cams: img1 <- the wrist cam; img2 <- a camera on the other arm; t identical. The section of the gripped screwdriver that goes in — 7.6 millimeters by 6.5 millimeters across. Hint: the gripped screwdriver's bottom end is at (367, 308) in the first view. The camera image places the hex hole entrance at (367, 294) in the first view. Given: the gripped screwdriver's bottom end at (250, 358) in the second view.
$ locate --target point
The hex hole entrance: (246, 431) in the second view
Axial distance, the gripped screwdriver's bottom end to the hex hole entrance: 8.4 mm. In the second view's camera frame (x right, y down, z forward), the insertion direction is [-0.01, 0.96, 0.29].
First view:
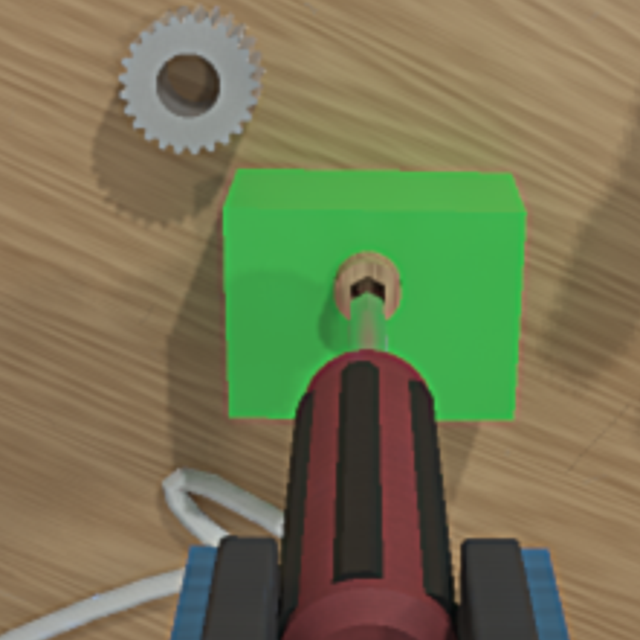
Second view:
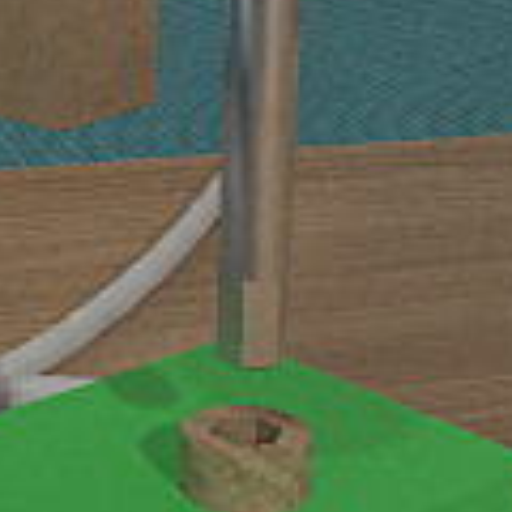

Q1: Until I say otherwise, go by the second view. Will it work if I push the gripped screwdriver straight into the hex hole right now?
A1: Yes. It's lined up and straight, so push it straight in.
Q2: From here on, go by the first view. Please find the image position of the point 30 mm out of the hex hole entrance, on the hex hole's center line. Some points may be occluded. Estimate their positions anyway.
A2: (367, 353)
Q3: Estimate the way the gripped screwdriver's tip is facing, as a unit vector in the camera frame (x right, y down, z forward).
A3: [-0.07, -0.34, 0.94]
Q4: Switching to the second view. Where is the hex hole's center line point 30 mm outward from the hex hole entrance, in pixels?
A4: (256, 162)
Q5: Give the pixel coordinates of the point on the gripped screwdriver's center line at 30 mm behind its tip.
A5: (260, 83)
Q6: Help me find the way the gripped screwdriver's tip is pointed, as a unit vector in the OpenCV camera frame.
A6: [0.00, 0.96, 0.29]
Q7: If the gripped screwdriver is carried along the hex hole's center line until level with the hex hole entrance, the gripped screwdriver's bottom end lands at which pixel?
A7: (247, 431)
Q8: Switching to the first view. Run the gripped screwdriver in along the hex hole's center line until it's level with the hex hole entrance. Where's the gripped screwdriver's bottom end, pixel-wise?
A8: (367, 293)
